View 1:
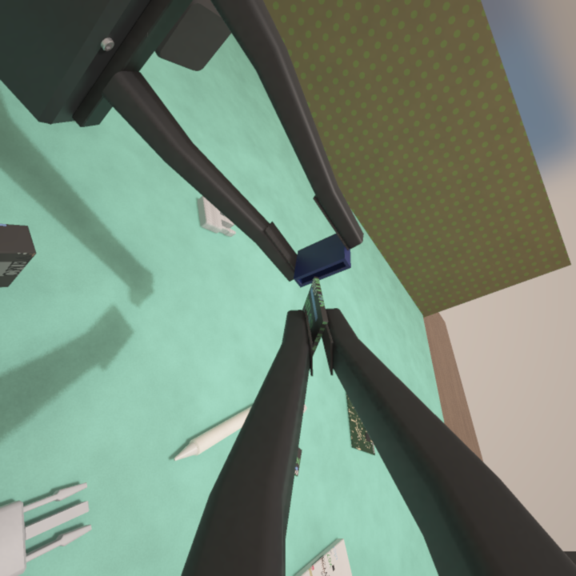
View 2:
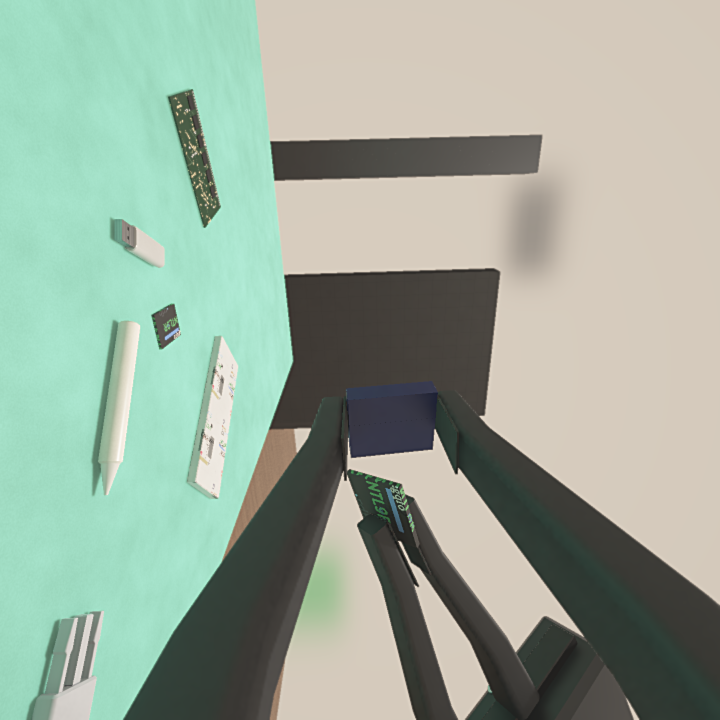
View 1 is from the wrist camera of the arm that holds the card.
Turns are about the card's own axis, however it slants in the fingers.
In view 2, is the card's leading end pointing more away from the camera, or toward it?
toward
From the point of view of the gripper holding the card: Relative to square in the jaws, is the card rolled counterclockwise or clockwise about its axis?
clockwise
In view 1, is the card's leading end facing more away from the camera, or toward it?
away
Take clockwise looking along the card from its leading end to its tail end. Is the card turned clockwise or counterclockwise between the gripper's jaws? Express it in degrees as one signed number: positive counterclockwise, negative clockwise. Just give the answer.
18
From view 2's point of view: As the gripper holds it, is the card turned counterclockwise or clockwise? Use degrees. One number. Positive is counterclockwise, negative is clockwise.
18
